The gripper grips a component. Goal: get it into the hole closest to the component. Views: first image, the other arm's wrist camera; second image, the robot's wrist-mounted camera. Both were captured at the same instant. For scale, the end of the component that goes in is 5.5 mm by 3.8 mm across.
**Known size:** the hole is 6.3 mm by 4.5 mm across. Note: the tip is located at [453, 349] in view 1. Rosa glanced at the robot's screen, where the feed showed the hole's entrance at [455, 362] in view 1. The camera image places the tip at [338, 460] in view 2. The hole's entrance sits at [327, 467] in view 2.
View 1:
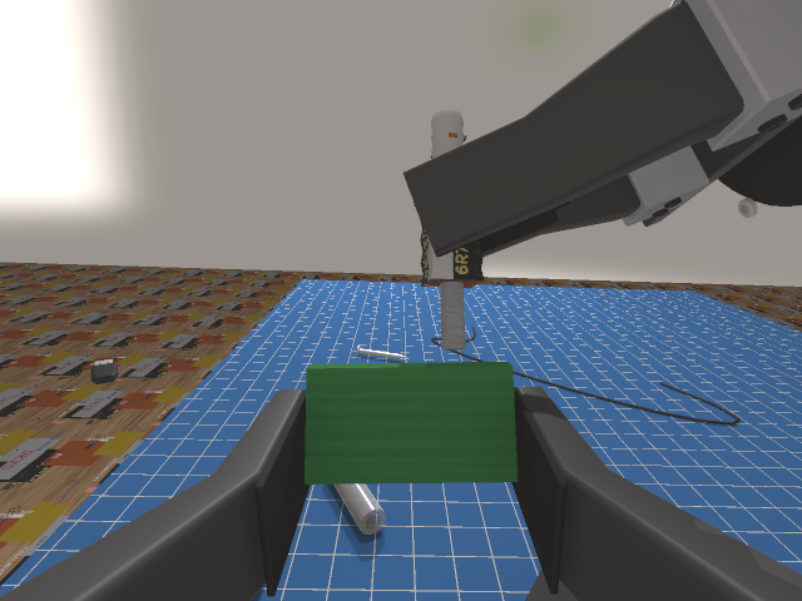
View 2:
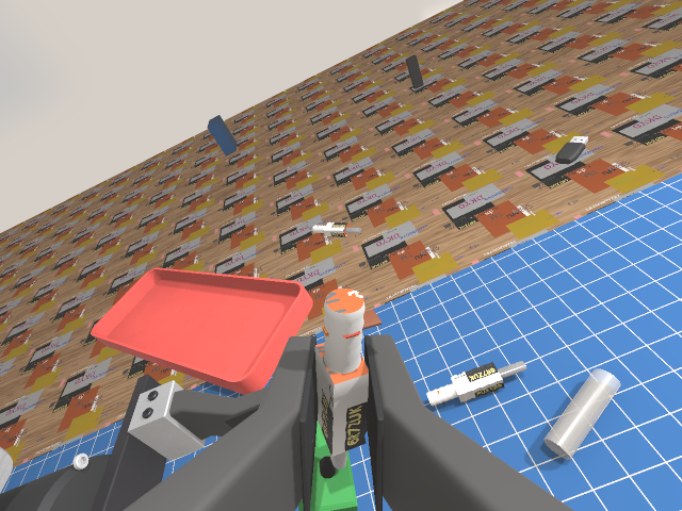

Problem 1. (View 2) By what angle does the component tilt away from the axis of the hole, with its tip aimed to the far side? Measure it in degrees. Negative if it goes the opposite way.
0
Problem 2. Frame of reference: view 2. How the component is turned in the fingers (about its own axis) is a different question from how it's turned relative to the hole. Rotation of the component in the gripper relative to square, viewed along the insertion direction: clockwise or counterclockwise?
Counterclockwise
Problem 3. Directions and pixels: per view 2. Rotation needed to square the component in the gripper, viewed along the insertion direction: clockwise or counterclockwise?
Clockwise
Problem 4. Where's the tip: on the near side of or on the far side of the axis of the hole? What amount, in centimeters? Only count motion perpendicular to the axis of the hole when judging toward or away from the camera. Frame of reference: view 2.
0.02 cm to the far side
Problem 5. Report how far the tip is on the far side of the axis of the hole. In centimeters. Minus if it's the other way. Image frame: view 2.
+0.02
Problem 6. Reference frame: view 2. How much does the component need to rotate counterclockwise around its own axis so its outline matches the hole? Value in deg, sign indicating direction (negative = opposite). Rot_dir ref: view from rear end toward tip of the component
-14
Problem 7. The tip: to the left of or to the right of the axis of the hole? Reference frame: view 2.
Right
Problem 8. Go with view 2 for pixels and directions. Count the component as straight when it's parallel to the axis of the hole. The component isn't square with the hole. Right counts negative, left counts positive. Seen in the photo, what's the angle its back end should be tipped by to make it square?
2°
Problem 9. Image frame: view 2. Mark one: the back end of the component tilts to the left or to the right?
right
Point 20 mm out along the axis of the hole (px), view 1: [452, 272]
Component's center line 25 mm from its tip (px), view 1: [450, 243]
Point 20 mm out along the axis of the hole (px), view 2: [325, 425]
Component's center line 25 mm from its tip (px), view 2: [340, 403]
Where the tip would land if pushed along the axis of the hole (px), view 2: [338, 465]
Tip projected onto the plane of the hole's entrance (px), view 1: [454, 362]
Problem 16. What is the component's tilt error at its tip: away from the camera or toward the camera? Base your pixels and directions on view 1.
The tip is off by 2° toward the camera.
